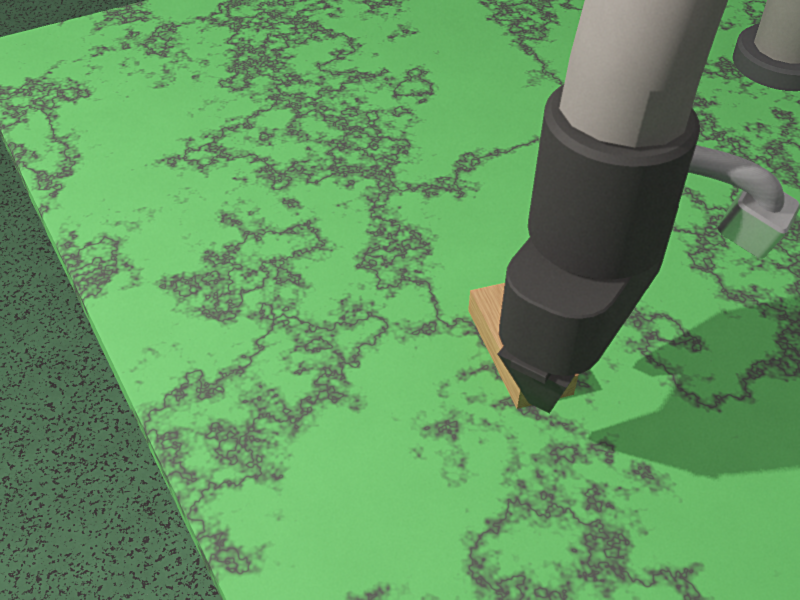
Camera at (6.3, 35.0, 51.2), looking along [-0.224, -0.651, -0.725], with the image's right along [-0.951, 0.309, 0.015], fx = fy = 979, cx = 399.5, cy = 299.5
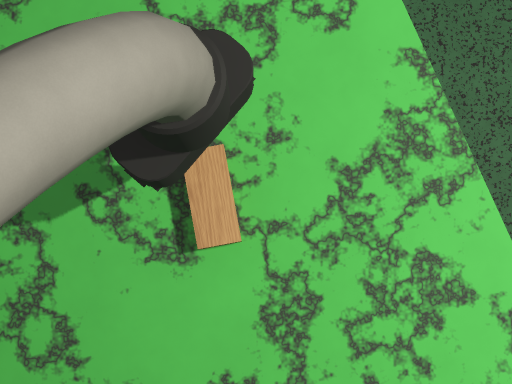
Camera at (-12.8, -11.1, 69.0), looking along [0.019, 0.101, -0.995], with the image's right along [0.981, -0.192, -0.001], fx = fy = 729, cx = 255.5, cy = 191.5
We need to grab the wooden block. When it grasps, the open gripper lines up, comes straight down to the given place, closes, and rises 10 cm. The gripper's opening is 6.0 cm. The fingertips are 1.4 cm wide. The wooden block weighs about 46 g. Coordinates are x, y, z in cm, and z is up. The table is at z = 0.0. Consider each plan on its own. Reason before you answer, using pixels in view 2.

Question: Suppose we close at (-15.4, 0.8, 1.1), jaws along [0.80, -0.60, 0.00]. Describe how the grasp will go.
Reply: Open fingertips: (177, 133) and (234, 161)
Their height above the table: 1.1 cm
Way in: clear.
The fingers overlap it by 1.0 cm from their tips.
They meet a corner or a slope.
That's too steep for friction to hold.
Answer: It slips out as the fingers close.

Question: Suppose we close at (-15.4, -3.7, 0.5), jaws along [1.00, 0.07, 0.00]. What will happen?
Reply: Open fingertips: (184, 203) and (245, 186)
Their height above the table: 0.5 cm
Way in: clear.
The fingers overlap it by 1.5 cm from their tips.
Width at the pads: 4.1 cm
Once gripped, the pads press on it head-on.
Weight: about 46 g
Center of mass: (211, 197), 0.2 cm horizontally from the middle of where it's gripped
The pads can hold that.
Answer: It's held firmly, and lifts cleanly.

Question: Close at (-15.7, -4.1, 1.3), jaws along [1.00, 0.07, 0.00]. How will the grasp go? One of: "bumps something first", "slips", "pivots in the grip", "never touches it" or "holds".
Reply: Open fingertips: (181, 206) and (243, 189)
Their height above the table: 1.3 cm
Way in: clear.
The fingers overlap it by 0.8 cm from their tips.
Width at the pads: 4.1 cm
Once gripped, the pads press on it about 5° from head-on.
Weight: about 46 g
Center of mass: (211, 197), 0.2 cm horizontally from the middle of where it's gripped
The pads can hold that.
Answer: holds

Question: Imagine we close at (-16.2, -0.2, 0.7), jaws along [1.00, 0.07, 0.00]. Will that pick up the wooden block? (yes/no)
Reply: Open fingertips: (169, 168) and (230, 152)
Their height above the table: 0.7 cm
Way in: clear.
The fingers overlap it by 1.4 cm from their tips.
Width at the pads: 4.0 cm
Once gripped, the pads press on it head-on.
Weight: about 46 g
Center of mass: (211, 197), 3.7 cm horizontally from the middle of where it's gripped
The pads can hold that.
Answer: yes

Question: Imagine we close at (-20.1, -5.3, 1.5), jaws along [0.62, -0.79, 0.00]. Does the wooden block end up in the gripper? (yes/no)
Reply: Open fingertips: (143, 199) and (192, 241)
Their height above the table: 1.5 cm
Way in: a finger hits the wooden block at (195, 237).
Answer: no
